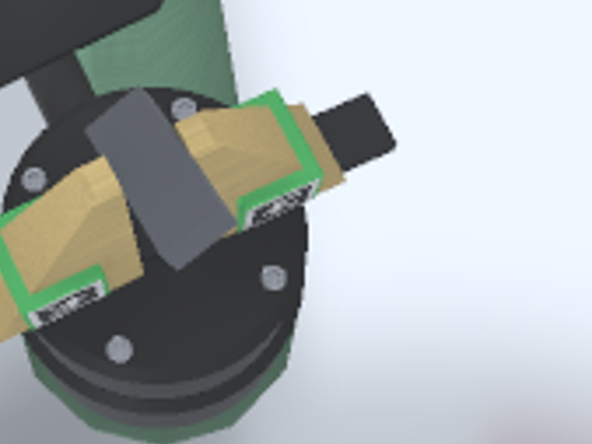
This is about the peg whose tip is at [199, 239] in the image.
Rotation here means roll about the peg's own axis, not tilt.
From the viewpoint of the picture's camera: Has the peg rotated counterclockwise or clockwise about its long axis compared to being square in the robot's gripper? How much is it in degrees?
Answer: 20° counterclockwise
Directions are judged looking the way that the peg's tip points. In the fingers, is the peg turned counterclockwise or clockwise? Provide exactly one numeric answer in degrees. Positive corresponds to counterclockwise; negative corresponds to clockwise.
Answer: -20
